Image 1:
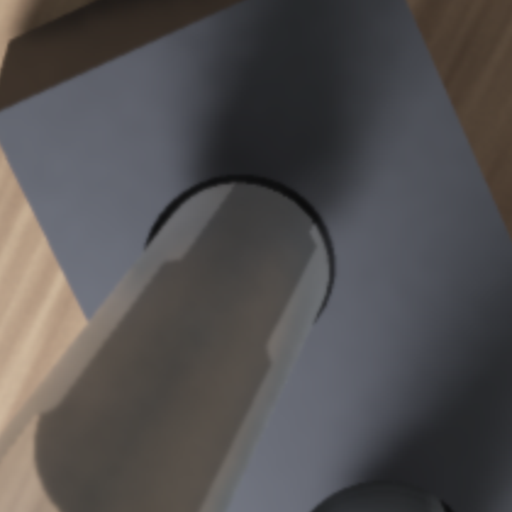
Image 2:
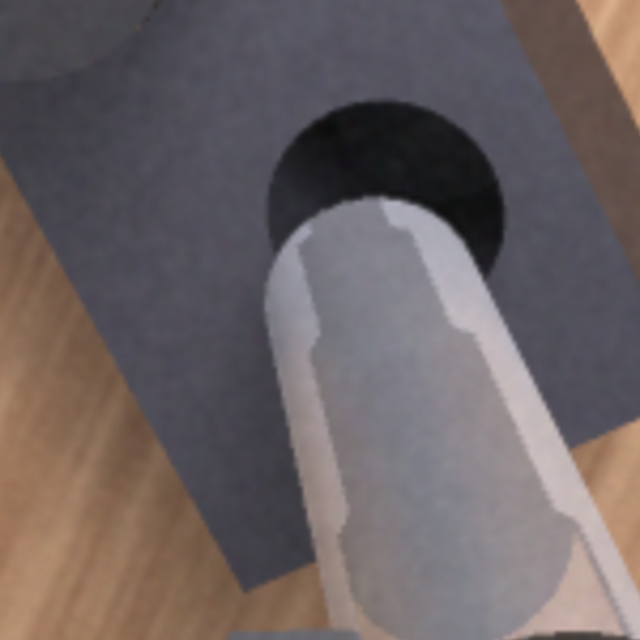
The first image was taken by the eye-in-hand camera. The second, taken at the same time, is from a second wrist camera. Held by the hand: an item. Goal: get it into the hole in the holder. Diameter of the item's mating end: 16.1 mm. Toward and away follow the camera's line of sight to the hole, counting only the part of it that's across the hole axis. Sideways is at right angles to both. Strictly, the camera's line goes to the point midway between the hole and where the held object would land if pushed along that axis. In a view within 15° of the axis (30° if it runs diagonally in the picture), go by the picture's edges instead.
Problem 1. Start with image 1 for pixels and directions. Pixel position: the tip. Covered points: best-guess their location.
(244, 264)
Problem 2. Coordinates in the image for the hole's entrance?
(238, 267)
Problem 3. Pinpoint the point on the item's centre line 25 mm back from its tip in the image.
(191, 350)
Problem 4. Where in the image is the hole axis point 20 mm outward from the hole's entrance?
(250, 331)
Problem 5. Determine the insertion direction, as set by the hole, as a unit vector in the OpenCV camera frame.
[-0.01, -0.24, 0.97]
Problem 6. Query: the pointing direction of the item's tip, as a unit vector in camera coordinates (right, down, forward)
[0.22, -0.24, 0.95]
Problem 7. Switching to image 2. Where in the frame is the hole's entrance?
(385, 216)
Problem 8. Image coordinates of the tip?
(371, 297)
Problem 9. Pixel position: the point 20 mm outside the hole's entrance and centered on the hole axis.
(351, 292)
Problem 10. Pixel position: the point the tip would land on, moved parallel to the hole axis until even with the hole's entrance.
(388, 257)
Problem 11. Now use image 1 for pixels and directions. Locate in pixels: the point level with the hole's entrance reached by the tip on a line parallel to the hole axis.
(238, 234)
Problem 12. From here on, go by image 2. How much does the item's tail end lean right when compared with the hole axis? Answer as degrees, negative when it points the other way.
12
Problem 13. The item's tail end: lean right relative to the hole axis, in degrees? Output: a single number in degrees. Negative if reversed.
12
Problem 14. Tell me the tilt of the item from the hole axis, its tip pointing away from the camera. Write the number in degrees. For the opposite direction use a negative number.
6
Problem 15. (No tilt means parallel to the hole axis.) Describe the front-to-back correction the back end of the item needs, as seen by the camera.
Leaning away from the camera
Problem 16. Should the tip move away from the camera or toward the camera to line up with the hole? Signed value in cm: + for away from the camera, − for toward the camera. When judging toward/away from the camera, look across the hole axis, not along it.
-0.31
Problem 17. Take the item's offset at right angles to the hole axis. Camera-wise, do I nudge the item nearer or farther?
nearer
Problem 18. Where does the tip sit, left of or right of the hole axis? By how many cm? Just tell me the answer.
Right, 0.15 cm
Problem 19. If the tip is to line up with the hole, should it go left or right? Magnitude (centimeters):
Left, 0.15 cm
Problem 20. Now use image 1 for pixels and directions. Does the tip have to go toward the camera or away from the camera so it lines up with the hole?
Away
